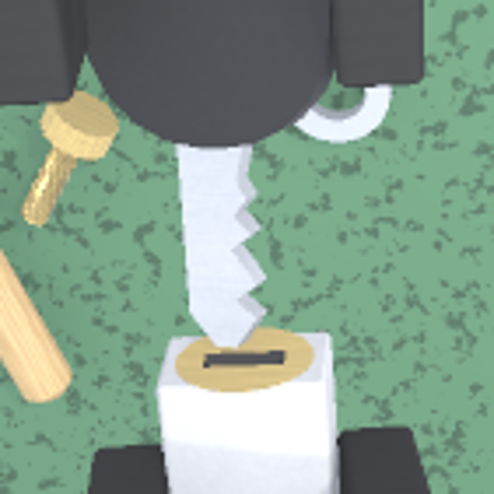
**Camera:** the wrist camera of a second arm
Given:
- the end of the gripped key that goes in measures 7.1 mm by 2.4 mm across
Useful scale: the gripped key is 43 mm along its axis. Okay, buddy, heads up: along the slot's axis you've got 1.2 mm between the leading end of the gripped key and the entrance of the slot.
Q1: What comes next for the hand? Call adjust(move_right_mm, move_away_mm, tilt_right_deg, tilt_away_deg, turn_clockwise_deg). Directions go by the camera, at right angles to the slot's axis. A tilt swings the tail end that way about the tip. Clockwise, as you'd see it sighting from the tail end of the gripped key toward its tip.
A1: adjust(1.0, -1.1, -2, -8, -20)
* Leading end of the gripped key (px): [232, 343]
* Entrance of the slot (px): [244, 359]
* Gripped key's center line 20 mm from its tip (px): [216, 130]
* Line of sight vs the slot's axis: 63°
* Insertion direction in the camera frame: [0.09, 0.85, 0.52]
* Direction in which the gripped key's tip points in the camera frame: [0.07, 0.92, 0.39]
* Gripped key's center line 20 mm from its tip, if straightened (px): [211, 139]
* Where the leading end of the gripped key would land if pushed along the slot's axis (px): [233, 354]
